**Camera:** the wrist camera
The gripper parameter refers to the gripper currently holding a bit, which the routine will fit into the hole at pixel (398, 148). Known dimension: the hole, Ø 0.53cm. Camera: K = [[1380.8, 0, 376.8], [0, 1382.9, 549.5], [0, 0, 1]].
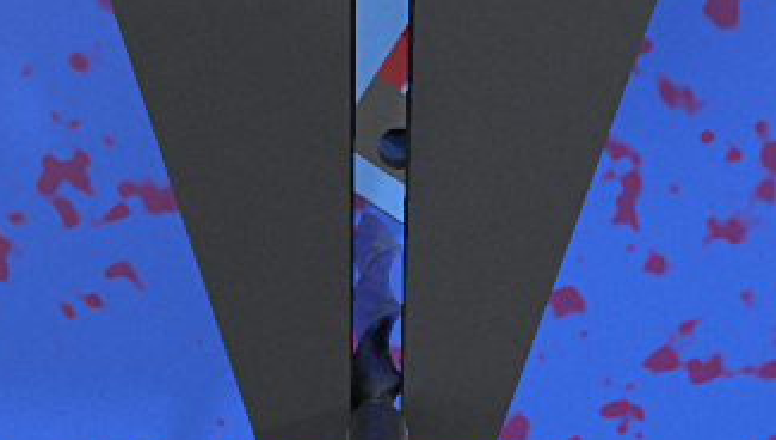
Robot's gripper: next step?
Swing the bit's back end 7.4 deg towards the camera, pivoting on its leading end. Shift the bit 0.002 m right and 0.004 m away from the camera. Then push it straight in.
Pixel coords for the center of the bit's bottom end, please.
[377, 231]
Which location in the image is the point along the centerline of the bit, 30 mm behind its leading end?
[376, 400]
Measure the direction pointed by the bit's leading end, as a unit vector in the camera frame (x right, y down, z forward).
[0.00, -0.64, 0.77]
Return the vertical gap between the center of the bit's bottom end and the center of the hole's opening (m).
0.040 m
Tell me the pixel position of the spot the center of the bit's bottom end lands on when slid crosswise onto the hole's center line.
[401, 265]
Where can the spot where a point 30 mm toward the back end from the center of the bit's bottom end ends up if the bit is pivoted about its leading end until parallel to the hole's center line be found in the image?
[375, 358]
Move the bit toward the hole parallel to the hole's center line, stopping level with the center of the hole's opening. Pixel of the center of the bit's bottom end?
[379, 119]
